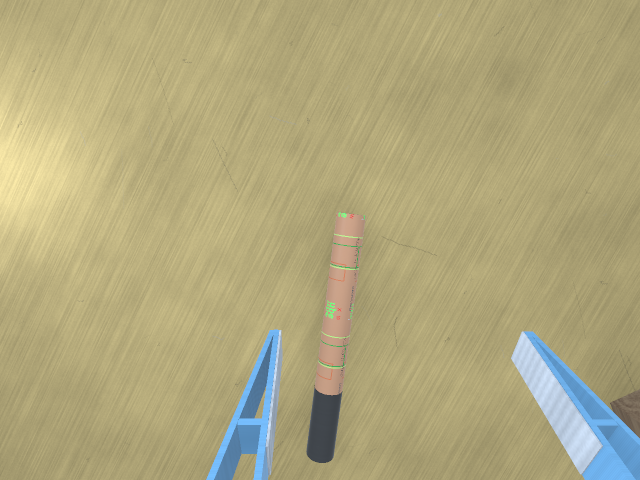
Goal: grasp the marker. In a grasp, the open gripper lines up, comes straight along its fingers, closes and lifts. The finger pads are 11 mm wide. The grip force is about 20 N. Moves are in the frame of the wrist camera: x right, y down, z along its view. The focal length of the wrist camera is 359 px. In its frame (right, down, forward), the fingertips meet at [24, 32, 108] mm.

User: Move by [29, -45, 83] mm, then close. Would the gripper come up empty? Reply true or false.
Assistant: true

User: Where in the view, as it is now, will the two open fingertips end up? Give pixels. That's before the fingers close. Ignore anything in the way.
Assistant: [352, 213] and [484, 215]

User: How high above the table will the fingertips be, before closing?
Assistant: 14 mm

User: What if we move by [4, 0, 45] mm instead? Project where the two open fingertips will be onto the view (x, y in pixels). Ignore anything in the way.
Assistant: [301, 312] and [466, 314]

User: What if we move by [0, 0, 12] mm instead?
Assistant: [285, 333] and [496, 334]

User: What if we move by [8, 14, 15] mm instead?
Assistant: [310, 372] and [515, 373]
